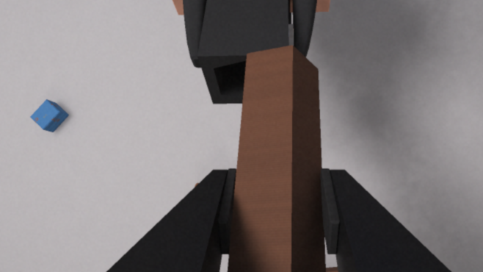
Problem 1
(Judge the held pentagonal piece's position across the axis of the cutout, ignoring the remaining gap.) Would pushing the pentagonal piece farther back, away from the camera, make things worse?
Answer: No

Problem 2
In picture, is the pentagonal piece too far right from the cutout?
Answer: Yes

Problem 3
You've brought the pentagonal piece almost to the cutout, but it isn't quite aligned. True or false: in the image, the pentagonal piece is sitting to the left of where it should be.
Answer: False

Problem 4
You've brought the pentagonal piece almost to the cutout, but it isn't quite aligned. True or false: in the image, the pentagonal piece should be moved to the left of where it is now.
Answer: True

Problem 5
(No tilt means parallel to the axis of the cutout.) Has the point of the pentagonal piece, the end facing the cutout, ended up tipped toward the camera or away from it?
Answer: Toward the camera
